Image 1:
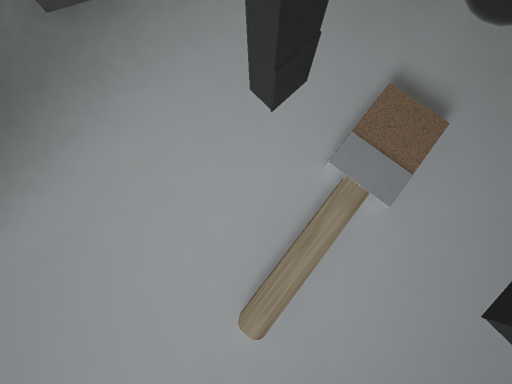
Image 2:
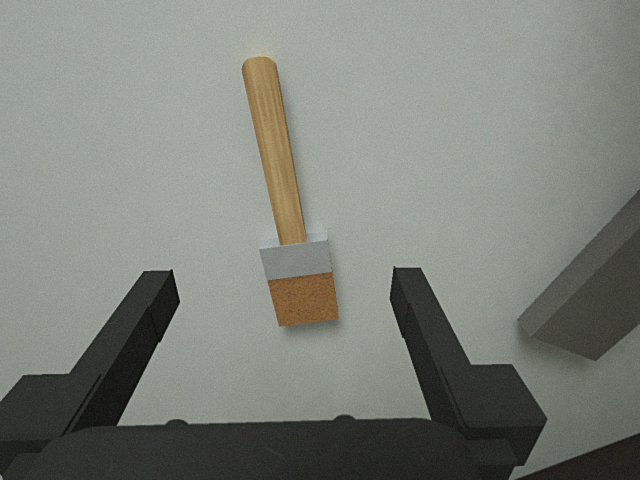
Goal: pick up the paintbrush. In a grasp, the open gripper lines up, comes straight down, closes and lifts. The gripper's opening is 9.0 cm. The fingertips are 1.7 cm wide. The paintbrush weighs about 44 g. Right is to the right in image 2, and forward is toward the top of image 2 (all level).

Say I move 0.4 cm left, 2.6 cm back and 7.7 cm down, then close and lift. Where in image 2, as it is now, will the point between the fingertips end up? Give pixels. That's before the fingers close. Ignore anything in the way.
(286, 246)

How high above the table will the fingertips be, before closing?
2.1 cm

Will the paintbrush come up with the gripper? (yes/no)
no

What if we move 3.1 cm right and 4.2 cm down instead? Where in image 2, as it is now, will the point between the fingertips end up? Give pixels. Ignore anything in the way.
(348, 237)

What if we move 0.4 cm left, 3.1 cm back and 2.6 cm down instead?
(282, 303)

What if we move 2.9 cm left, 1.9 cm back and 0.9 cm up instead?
(216, 334)

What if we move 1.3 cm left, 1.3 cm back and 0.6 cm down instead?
(258, 300)

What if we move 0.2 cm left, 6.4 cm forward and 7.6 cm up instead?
(221, 235)

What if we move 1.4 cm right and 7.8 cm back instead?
(319, 404)
